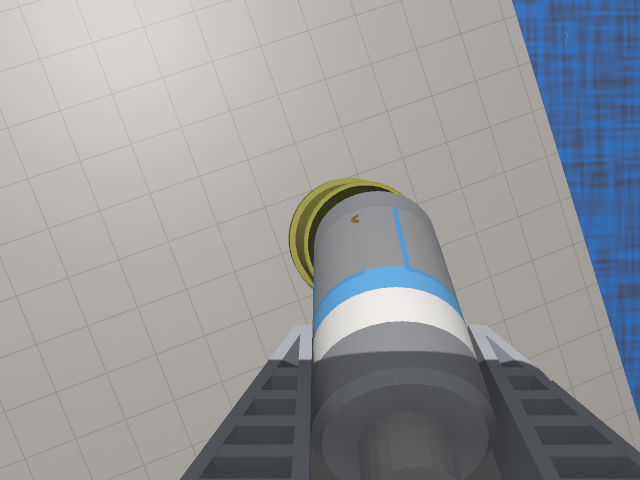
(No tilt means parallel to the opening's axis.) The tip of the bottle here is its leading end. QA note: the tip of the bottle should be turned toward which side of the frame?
Left
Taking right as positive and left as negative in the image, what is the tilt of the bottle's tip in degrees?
8°
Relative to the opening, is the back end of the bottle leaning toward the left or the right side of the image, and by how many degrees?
Toward the left side, 8 degrees
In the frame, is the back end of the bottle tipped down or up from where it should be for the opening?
down
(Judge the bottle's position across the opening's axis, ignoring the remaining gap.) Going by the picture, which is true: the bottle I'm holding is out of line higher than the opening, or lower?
higher
